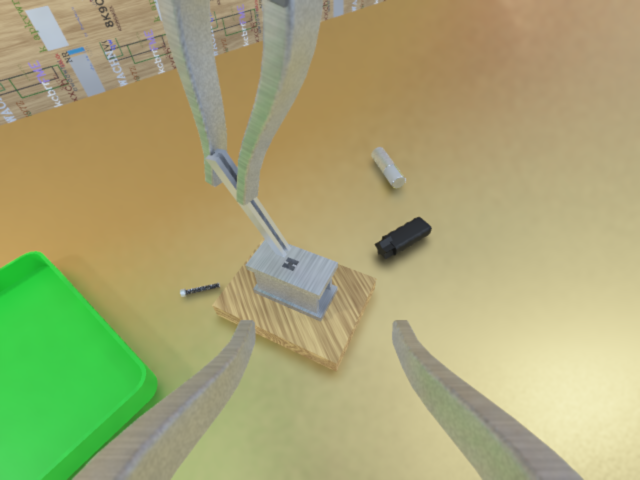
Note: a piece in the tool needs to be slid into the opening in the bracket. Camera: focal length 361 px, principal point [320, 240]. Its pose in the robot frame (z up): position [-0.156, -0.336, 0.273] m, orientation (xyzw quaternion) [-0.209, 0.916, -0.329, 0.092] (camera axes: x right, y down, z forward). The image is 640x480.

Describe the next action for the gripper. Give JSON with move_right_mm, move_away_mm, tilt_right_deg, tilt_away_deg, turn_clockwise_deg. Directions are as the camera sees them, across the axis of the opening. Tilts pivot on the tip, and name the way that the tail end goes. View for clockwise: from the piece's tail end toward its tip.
{"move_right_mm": 3.0, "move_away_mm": -2.7, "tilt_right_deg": 17, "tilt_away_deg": -2, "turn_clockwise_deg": -7}
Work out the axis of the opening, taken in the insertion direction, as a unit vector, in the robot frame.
[0.00, 0.00, -1.00]
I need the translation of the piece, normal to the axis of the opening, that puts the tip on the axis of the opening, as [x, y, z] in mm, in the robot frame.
[-4.0, 0.3, 0.0]
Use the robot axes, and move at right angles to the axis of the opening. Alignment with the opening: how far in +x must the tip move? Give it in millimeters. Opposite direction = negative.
-4
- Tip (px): [283, 251]
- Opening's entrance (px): [290, 264]
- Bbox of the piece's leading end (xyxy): [276, 245, 290, 257]
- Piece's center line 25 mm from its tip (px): [266, 226]
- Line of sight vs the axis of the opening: 37°
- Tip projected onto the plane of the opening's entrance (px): [285, 261]
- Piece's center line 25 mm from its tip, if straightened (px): [278, 224]
